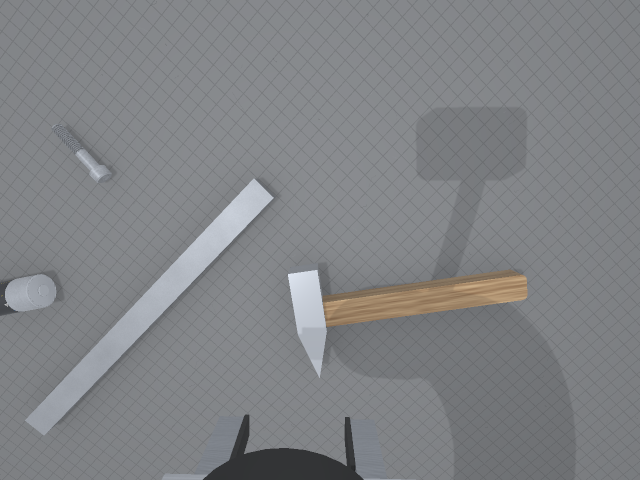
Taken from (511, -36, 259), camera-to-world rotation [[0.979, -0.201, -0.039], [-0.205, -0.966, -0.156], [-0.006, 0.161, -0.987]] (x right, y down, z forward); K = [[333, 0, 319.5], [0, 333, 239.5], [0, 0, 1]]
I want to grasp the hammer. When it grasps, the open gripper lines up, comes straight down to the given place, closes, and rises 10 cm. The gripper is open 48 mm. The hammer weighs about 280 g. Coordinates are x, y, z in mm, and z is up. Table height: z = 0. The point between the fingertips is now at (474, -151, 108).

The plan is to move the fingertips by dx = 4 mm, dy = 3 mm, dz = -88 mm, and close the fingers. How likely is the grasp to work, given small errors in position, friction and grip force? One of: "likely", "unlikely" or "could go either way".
could go either way

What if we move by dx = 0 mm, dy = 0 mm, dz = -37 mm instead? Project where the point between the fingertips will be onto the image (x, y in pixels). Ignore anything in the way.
(301, 382)

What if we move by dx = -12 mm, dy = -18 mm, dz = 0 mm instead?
(281, 460)
